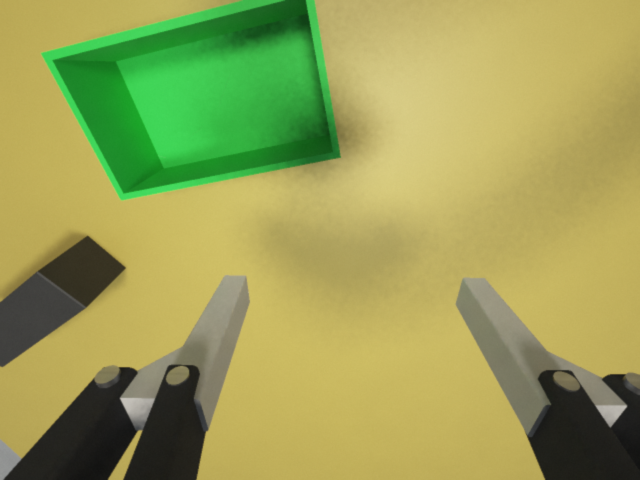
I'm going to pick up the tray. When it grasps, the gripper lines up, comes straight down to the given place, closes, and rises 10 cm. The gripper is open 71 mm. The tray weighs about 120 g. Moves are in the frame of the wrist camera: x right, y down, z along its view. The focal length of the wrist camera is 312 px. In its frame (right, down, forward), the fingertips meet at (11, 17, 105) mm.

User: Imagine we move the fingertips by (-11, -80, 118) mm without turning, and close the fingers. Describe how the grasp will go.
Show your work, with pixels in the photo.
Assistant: Open fingertips: (271, 151) and (370, 152)
Their height above the table: 18 mm
Way in: a finger hits the tray at (248, 168).
Answer: A finger hits the tray on the way in.
